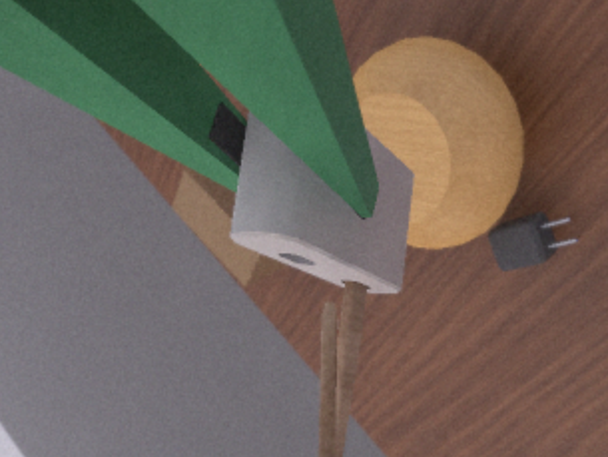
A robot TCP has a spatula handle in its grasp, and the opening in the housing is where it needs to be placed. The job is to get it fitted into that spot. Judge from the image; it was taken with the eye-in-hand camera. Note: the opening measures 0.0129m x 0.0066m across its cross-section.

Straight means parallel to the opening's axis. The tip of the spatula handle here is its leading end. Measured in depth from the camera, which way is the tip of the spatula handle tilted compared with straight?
Away from the camera
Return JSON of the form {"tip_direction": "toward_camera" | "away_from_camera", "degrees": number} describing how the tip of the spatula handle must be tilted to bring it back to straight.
{"tip_direction": "toward_camera", "degrees": 9}
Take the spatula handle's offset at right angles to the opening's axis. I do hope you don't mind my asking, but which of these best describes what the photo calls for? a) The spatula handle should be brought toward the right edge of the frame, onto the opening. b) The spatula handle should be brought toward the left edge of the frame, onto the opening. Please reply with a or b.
b
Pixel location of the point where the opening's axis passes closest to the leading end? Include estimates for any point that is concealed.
(291, 302)
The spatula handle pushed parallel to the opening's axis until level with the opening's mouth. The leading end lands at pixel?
(335, 261)
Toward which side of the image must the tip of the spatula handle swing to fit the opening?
Right
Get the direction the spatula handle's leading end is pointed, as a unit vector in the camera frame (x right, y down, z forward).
[0.02, -0.96, 0.29]
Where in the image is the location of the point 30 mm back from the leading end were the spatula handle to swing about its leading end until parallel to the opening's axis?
(314, 427)
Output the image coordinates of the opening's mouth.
(297, 259)
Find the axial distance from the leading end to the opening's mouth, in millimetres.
11.2 mm
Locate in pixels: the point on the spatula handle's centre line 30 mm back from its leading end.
(327, 428)
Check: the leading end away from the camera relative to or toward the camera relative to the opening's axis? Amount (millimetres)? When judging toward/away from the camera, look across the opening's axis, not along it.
Hard to tell from this view: somewhere between 12.0 mm toward and 0.0 mm. A closer look or another angle would help.
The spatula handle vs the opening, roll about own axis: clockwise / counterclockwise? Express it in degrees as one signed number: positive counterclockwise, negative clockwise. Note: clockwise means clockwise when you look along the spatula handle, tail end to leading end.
-30
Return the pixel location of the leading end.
(329, 305)
